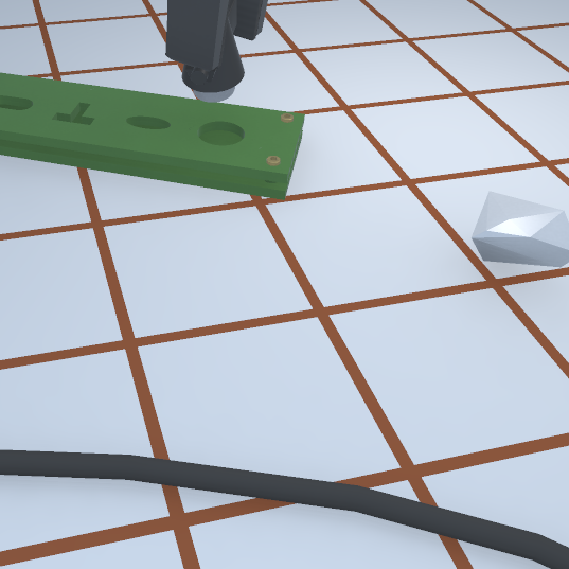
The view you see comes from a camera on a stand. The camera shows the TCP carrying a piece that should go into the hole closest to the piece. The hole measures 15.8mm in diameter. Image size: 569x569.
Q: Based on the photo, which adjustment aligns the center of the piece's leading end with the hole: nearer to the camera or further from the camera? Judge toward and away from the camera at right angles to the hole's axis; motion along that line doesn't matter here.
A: nearer
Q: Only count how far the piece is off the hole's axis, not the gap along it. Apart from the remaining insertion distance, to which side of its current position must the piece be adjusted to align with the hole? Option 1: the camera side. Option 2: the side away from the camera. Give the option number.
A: 1
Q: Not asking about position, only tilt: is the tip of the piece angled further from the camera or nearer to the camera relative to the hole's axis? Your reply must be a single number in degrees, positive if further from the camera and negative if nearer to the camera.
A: 9
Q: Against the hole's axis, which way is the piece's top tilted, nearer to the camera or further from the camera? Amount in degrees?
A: 9 deg nearer
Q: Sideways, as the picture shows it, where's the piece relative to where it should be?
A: Too far left
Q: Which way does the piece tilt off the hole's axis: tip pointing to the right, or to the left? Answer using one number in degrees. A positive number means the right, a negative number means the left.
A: 6
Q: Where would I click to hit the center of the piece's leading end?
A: [214, 90]
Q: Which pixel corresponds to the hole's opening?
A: [221, 133]
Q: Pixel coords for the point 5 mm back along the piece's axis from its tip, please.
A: [213, 77]
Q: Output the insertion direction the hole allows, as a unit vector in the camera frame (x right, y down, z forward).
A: [-0.01, 0.75, 0.66]
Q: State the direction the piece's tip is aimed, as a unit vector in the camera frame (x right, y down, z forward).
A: [0.10, 0.65, 0.75]
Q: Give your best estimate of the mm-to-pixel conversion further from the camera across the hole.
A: 1.5
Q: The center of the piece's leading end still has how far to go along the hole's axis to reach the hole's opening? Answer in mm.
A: 12 mm
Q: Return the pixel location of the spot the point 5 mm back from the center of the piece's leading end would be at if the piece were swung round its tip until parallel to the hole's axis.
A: [214, 76]
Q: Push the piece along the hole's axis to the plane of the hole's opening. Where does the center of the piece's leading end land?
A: [212, 122]
